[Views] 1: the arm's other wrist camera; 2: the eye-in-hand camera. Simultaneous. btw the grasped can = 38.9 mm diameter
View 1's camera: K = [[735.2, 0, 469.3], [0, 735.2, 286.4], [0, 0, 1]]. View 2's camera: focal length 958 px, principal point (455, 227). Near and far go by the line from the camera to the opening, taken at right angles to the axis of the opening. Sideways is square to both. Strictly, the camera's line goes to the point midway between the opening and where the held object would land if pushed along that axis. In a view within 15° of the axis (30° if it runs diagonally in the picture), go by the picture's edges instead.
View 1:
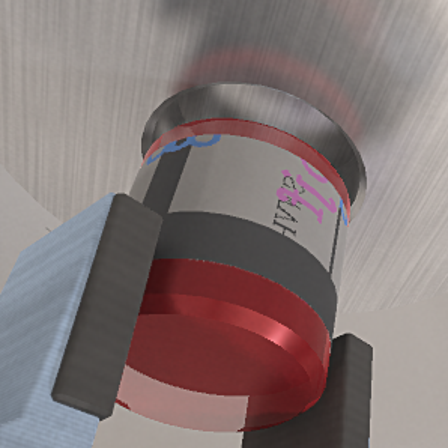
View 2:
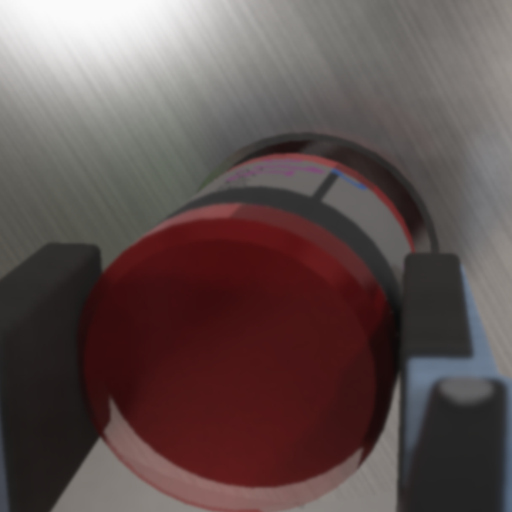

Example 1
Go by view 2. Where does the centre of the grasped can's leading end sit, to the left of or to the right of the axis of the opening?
left
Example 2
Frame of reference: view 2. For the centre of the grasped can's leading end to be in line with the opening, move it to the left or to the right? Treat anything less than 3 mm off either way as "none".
none
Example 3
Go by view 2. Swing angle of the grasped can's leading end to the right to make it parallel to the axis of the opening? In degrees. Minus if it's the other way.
-0.1
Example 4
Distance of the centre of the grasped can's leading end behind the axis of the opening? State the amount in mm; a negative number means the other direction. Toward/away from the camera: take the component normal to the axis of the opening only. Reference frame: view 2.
0
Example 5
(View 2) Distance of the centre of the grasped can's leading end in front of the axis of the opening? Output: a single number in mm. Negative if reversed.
0
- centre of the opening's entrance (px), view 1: (257, 174)
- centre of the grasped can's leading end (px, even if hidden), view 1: (250, 192)
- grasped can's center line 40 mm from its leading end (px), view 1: (203, 367)
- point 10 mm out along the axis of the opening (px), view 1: (247, 209)
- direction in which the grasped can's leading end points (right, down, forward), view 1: [0.00, -0.78, 0.63]
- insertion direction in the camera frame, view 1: [0.00, -0.78, 0.63]
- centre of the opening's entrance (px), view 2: (310, 261)
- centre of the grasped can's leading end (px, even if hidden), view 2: (299, 269)
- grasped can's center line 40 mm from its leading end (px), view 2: (234, 371)
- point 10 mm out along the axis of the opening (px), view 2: (298, 280)
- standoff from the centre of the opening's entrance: 6 mm
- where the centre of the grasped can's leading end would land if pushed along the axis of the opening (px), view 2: (306, 258)
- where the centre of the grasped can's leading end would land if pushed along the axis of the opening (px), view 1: (256, 171)
